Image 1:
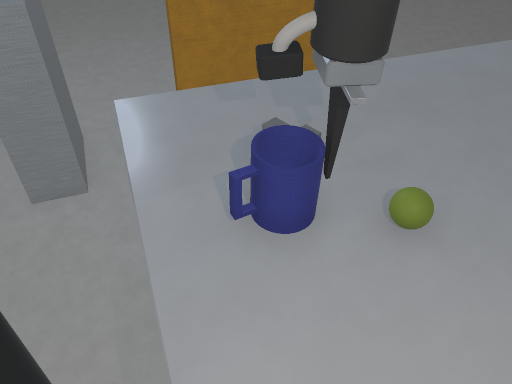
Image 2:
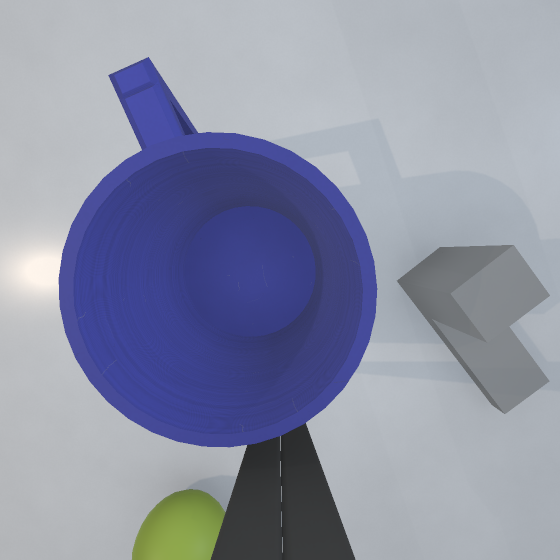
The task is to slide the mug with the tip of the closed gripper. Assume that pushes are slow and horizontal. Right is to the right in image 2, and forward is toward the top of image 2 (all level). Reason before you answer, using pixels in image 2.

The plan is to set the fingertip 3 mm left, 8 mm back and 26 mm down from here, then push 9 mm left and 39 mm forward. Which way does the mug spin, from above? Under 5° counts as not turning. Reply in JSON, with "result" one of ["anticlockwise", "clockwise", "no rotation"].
Center of mass: (236, 264)
Path: (272, 384) to (255, 313)
Looking along the push, its line passes 1 mm left of the center of mass.
That leaves almost no lever to turn it.
Answer: {"result": "no rotation"}
